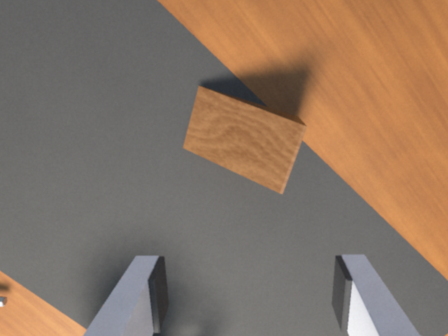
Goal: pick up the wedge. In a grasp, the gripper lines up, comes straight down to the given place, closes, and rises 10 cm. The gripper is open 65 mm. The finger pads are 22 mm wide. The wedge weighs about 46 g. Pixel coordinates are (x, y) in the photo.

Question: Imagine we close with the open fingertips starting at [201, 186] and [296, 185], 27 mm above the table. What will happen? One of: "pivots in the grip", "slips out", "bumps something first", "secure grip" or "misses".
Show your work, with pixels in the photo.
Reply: Way in: clear.
The fingers overlap it by 15 mm from their tips.
They meet a corner or a slope.
That's too steep for friction to hold.
Answer: slips out
